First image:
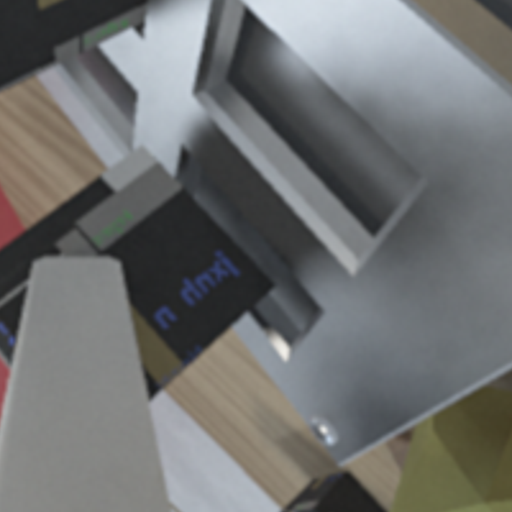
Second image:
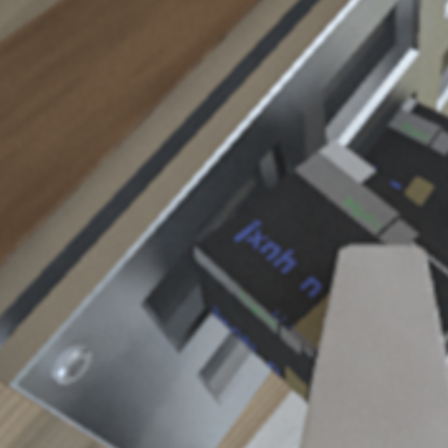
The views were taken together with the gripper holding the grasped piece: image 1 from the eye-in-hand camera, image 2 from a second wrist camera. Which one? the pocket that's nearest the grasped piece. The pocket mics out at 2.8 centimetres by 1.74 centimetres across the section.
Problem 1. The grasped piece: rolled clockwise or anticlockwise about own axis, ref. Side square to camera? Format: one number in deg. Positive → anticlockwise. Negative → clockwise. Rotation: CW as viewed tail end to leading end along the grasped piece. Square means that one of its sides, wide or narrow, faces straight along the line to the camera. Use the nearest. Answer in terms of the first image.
6

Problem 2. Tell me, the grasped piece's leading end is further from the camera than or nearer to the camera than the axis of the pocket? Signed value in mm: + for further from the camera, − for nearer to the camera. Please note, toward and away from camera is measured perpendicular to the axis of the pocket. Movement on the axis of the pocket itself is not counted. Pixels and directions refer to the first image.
3.3

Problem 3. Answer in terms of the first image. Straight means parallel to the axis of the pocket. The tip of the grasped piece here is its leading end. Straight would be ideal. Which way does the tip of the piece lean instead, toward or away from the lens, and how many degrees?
Away from the lens, 5°

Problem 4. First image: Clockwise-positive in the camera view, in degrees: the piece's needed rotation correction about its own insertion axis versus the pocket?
-9°

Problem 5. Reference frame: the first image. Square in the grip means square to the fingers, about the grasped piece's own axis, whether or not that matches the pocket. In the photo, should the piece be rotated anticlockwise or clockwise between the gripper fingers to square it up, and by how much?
It should be rotated 10° anticlockwise between the fingers.

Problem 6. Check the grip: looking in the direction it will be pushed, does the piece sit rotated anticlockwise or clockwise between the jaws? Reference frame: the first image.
It sits rotated clockwise between the jaws.

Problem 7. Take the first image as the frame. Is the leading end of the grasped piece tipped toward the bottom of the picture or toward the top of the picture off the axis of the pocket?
Up

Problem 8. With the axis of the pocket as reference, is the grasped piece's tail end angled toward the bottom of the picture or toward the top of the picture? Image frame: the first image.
Down
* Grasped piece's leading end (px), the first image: (191, 234)
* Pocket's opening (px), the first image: (235, 254)
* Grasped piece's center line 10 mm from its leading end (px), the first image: (143, 274)
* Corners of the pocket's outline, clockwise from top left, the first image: (185, 152), (317, 308), (283, 352), (171, 213)
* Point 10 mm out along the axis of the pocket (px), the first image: (179, 288)
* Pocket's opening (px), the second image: (228, 249)
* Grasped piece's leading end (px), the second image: (267, 221)
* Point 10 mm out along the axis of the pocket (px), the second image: (282, 282)
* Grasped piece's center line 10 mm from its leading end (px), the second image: (315, 262)
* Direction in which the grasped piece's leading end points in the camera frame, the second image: [-0.75, -0.60, 0.29]
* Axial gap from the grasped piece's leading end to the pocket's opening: 2.7 mm
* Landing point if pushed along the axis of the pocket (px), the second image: (253, 212)
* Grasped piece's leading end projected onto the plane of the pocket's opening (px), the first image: (206, 225)
